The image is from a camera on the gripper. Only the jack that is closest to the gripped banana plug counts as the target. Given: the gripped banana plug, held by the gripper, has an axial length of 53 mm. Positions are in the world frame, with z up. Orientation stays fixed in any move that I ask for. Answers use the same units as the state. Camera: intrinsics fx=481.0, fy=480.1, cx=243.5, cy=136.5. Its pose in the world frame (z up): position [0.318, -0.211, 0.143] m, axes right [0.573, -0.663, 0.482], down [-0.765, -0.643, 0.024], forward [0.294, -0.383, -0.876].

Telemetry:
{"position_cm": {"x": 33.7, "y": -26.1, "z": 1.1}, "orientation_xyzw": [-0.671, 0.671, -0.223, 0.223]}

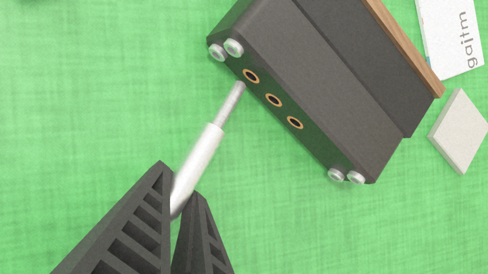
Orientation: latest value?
[-0.671, 0.671, -0.223, 0.223]
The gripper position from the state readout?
{"x": 33.7, "y": -26.1, "z": 1.1}
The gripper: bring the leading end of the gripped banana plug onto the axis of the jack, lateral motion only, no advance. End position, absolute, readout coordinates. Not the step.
{"x": 33.7, "y": -26.2, "z": 1.2}
